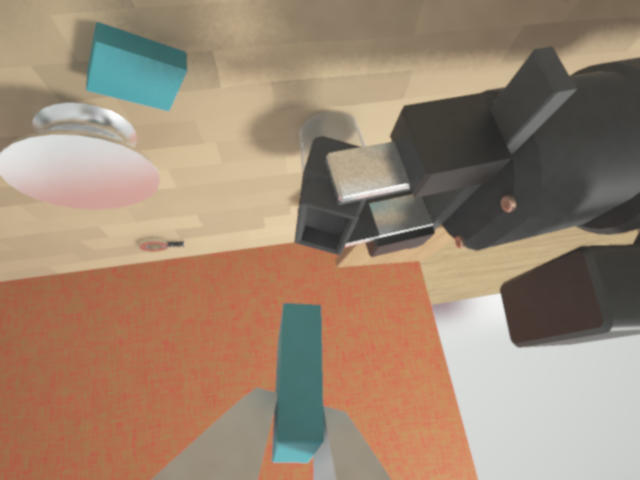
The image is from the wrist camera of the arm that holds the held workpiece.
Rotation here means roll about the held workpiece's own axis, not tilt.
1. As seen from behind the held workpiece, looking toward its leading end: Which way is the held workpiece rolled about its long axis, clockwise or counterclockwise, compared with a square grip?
counterclockwise
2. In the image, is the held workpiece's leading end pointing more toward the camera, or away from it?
away
